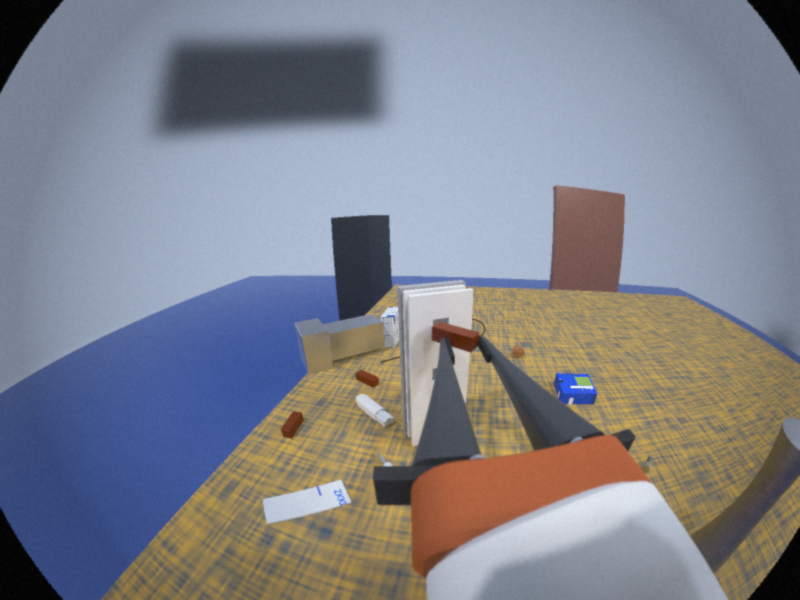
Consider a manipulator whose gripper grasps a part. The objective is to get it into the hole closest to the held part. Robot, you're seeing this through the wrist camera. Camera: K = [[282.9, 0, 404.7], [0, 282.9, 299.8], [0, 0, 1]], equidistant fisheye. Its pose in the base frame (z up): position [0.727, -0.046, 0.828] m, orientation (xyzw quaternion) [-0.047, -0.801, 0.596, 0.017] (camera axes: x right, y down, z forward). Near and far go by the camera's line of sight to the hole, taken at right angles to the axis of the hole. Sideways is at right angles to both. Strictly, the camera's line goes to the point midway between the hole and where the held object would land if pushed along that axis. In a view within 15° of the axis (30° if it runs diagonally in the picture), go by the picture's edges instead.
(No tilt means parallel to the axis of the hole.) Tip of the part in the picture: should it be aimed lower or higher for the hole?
higher
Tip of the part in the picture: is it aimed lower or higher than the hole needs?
lower
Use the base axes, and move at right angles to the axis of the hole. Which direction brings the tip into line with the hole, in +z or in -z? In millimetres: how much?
+z, 0.6 mm
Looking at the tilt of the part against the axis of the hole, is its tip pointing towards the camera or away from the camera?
Towards
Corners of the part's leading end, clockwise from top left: [431, 326], [439, 322], [438, 334], [431, 339]
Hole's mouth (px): [440, 326]
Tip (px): [435, 330]
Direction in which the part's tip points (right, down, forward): [-0.77, -0.18, 0.61]
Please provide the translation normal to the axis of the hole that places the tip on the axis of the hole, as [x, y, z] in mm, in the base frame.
[-5.9, -1.1, 0.6]
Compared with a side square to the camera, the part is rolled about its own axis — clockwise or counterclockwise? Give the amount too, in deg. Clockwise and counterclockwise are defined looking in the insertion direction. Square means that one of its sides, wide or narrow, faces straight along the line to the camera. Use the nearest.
Counterclockwise, 28°
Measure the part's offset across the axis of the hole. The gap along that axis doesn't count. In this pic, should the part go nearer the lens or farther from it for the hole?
Farther
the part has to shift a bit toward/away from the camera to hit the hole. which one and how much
away, 3.7 mm
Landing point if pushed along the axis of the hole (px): [433, 328]
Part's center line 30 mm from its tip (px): [472, 341]
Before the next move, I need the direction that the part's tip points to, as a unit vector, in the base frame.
[0.71, -0.71, 0.02]
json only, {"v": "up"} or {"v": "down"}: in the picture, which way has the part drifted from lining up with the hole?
{"v": "down"}
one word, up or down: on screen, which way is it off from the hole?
down
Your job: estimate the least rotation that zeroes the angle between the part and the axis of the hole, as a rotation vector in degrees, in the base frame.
[1, 0, -34]
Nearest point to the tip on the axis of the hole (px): [443, 328]
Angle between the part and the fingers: 51°
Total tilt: 34°
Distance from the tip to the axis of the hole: 6.0 mm
